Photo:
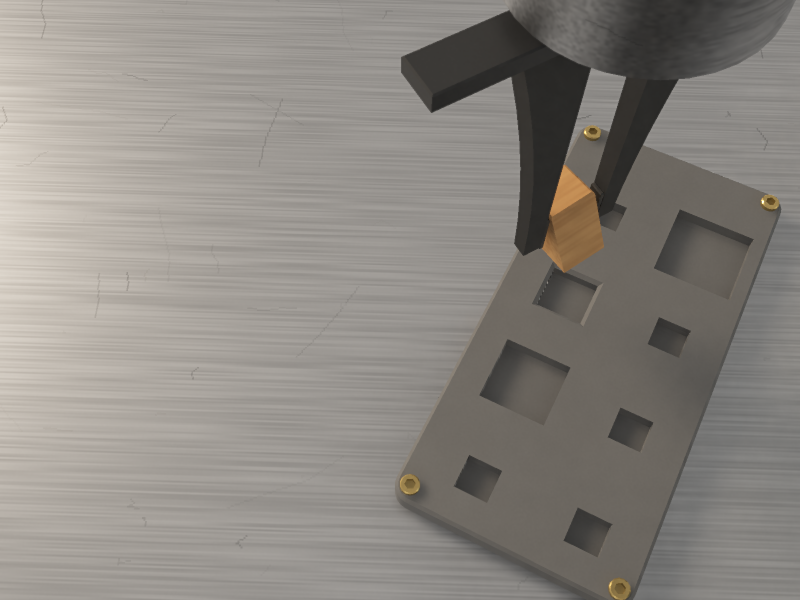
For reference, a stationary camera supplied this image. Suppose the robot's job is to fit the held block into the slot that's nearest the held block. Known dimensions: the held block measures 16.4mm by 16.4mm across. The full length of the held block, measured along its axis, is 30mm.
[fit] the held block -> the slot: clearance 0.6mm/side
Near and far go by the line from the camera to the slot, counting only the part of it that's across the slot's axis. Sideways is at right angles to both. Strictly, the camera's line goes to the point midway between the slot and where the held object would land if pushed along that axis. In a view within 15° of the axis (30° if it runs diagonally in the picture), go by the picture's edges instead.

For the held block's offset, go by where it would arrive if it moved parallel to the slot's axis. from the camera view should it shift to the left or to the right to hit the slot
to the right

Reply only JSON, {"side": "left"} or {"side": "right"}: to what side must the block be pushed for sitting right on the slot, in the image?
{"side": "right"}

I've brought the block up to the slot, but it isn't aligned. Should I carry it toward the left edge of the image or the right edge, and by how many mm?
The right edge, 4.3 mm

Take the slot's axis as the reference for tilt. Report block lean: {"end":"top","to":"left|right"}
{"end":"top","to":"left"}

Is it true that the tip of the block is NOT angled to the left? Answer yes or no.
yes

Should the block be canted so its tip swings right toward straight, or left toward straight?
Left

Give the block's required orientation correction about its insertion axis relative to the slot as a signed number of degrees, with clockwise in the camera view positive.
-33.1°

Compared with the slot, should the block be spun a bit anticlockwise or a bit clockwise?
anticlockwise

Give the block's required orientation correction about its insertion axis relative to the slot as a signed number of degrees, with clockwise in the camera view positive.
-33.1°
